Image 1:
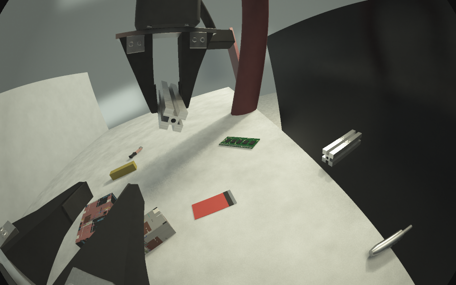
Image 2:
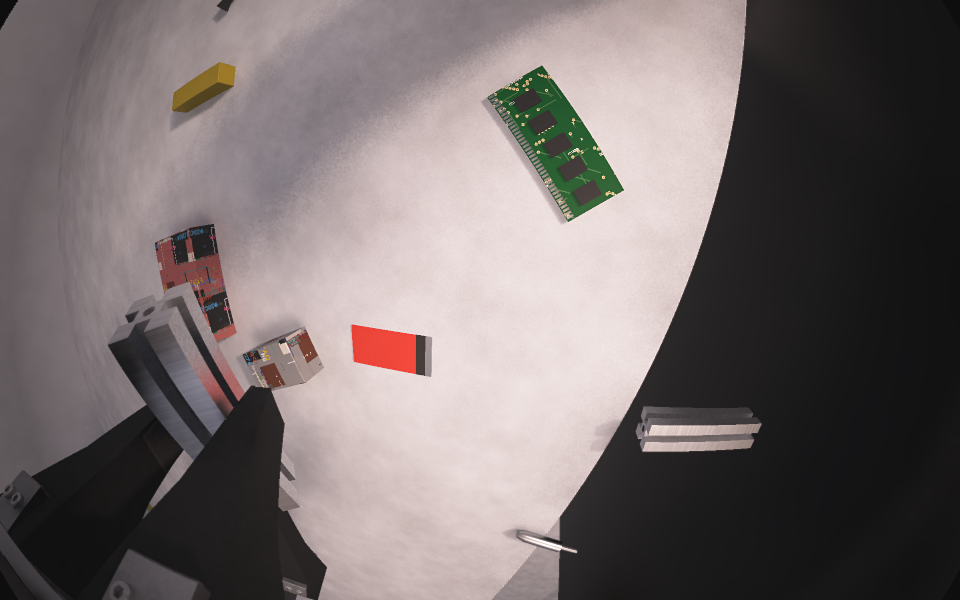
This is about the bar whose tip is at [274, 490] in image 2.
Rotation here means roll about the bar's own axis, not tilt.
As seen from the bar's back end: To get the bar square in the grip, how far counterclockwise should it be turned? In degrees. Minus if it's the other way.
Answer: -22.1
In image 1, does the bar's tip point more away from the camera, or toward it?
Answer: Toward
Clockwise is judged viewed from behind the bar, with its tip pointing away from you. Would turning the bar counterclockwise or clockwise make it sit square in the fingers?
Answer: Clockwise
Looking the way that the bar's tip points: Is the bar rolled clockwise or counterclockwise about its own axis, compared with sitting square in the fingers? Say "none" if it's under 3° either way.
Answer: Counterclockwise
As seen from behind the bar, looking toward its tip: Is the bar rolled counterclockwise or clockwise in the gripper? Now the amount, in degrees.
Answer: Counterclockwise, 22.1°
